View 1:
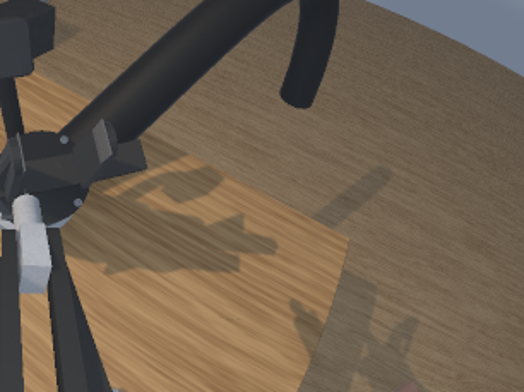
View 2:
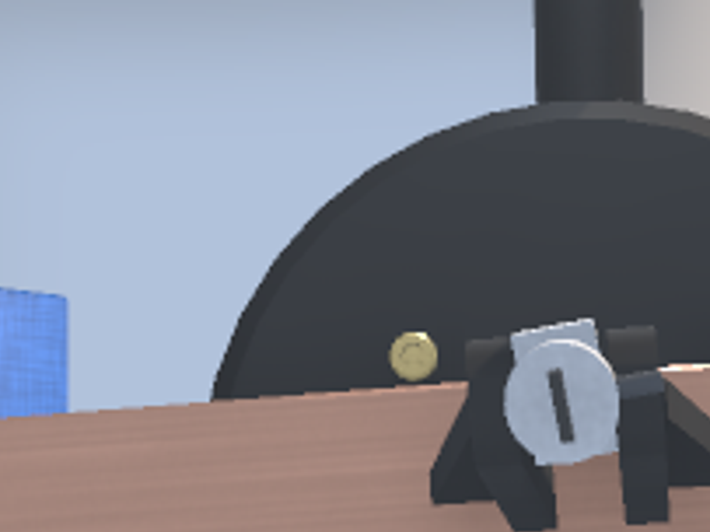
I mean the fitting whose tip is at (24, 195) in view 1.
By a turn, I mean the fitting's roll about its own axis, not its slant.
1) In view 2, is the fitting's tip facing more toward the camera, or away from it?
toward
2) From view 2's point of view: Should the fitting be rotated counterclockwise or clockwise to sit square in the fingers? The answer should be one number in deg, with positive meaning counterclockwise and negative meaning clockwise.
-6
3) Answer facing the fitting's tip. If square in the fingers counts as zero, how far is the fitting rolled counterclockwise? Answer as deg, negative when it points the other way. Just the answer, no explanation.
6
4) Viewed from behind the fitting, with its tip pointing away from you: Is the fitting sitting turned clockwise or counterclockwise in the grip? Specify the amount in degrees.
clockwise, 6 degrees
